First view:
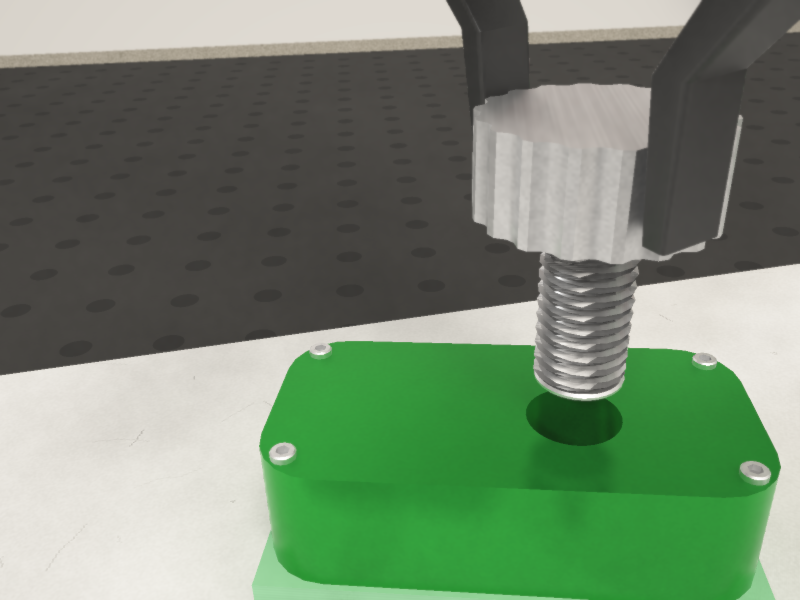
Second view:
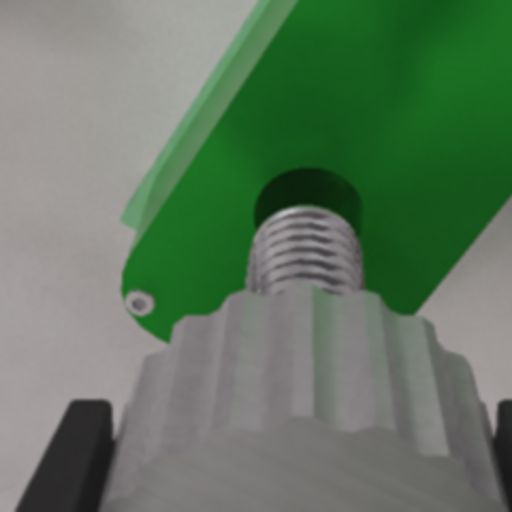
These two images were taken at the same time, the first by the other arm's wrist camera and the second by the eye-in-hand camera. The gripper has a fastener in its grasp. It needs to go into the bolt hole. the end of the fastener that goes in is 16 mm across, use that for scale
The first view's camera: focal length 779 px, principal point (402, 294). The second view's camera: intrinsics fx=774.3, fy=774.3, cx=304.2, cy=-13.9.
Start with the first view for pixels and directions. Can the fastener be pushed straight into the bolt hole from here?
Yes. It's lined up and straight, so guide it straight in.
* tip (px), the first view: (578, 376)
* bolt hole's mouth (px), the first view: (573, 415)
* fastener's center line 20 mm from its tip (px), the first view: (587, 274)
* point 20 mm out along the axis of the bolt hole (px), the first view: (582, 319)
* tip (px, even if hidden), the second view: (305, 250)
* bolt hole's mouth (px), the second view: (308, 216)
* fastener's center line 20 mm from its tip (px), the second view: (305, 356)
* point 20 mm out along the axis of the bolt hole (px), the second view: (309, 305)
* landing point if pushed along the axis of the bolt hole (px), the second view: (305, 215)
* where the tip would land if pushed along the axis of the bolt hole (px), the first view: (574, 417)
